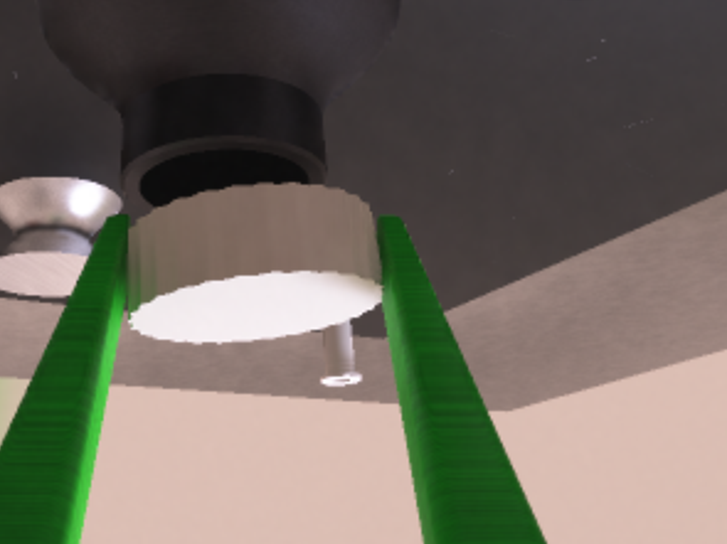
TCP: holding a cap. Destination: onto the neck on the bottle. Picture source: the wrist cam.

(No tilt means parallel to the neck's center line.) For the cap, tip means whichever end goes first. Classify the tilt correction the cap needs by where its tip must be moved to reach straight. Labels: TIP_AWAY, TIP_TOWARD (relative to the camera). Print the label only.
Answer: TIP_AWAY
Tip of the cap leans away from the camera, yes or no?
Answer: No
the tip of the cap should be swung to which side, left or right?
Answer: right
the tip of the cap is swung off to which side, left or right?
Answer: left
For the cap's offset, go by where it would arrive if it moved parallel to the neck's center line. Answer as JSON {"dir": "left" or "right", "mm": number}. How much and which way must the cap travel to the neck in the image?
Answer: {"dir": "left", "mm": 4.4}
